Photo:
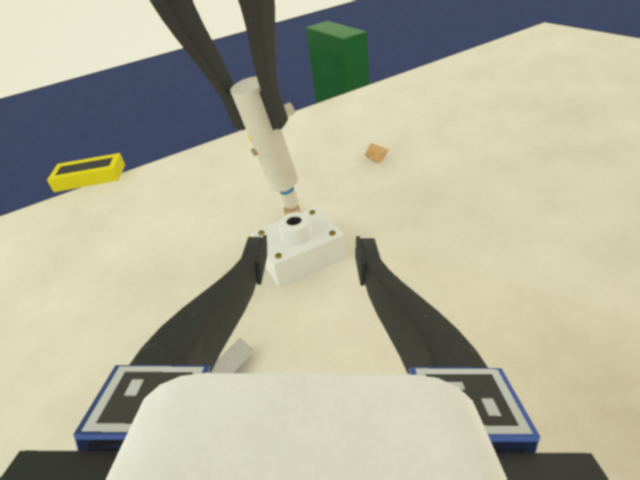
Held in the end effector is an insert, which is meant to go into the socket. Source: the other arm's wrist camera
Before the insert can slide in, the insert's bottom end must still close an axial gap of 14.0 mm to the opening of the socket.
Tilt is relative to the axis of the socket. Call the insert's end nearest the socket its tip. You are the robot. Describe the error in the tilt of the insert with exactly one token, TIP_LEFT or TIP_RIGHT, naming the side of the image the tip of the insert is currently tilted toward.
TIP_RIGHT
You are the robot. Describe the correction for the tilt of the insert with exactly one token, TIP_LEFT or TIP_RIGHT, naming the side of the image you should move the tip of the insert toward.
TIP_LEFT
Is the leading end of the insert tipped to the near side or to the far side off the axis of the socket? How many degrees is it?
4° to the far side
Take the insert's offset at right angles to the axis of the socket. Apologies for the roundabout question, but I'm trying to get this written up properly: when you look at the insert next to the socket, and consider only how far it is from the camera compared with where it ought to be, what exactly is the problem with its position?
It's too close to the camera
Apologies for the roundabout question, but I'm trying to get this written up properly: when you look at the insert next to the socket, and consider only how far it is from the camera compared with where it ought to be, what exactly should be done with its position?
Move it farther from the camera
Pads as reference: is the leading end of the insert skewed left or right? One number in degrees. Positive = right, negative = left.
0
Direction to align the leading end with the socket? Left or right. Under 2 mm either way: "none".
none
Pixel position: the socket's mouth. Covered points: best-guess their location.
(294, 220)
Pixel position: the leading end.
(291, 203)
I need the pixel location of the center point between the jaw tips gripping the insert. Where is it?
(261, 126)
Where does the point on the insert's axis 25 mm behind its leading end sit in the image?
(279, 170)
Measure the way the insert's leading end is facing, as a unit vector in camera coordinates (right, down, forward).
[0.25, 0.71, 0.66]
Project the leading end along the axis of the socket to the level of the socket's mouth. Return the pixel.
(295, 222)
